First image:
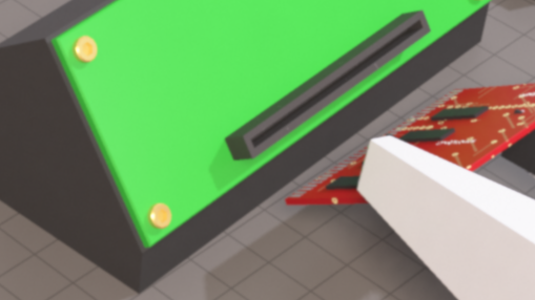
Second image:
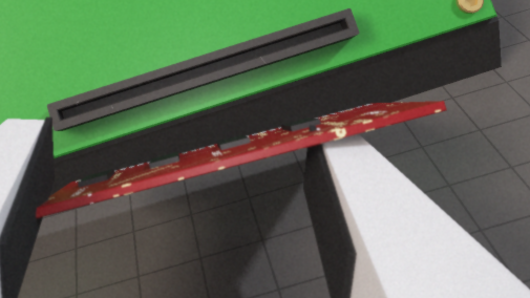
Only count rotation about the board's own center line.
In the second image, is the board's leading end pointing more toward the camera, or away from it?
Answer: away

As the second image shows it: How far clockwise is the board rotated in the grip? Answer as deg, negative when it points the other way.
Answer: -16
